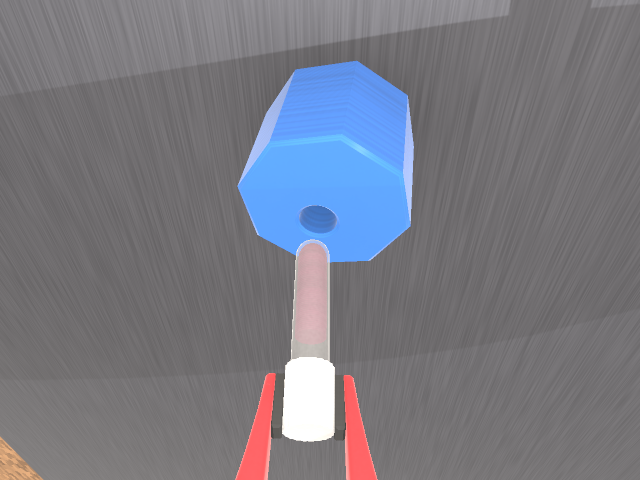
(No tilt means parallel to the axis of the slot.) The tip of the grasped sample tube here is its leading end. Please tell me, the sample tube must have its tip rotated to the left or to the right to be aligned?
To the right.

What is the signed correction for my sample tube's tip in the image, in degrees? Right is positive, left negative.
8.4°

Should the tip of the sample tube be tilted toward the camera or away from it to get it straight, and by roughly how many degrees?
Away from the camera, 4.8°

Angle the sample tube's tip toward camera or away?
away

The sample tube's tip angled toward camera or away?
toward

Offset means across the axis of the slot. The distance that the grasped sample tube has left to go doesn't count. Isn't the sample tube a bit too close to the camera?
Yes
